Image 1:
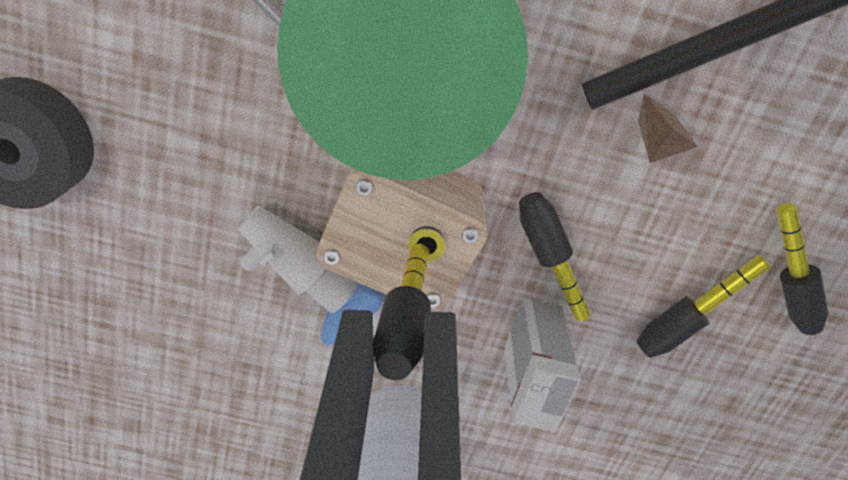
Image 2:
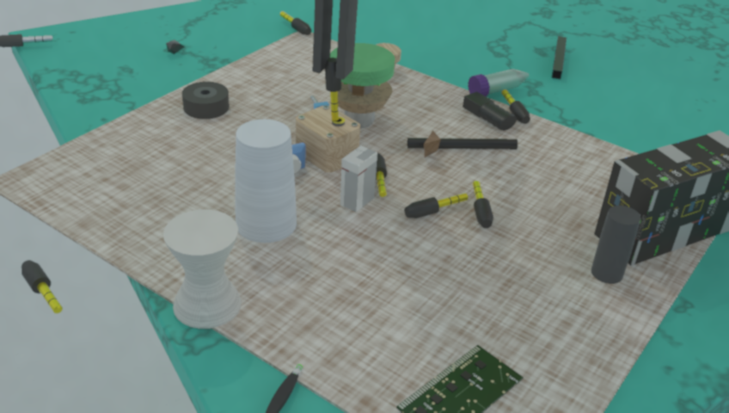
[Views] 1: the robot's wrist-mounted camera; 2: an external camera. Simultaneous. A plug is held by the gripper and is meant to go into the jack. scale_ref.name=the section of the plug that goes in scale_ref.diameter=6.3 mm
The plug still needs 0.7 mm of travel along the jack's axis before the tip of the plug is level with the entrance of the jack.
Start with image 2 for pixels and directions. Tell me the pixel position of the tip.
x=335, y=119
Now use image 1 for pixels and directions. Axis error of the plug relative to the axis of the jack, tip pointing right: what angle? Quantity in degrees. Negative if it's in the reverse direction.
3
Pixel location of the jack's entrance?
x=426, y=245
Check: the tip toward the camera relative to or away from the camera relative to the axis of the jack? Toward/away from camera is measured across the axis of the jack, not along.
Away
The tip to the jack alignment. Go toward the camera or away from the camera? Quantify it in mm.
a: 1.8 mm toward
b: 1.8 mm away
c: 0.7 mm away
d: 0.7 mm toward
a
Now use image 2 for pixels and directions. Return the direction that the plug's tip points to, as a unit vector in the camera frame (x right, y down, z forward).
[0.02, 0.80, 0.60]
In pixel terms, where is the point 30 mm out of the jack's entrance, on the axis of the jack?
x=339, y=88
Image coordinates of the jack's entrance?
x=338, y=120
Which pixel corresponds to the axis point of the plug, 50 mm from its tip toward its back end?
x=332, y=66
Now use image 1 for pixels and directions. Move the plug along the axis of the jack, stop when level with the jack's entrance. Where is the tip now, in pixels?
x=419, y=250
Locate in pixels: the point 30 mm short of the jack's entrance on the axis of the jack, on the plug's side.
x=421, y=296
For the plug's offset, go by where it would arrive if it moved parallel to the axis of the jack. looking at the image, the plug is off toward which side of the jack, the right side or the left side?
the left side
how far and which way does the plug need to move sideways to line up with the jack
2.0 mm right
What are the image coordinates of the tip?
x=419, y=251
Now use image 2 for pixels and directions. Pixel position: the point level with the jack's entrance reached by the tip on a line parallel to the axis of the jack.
x=335, y=120
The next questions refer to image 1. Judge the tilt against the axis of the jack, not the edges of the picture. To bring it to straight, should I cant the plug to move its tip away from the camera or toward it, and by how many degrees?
Tip away from the camera, 2°
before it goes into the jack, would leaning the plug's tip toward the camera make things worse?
yes
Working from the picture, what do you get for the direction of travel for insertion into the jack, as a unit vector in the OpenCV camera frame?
[0.05, -0.46, 0.88]
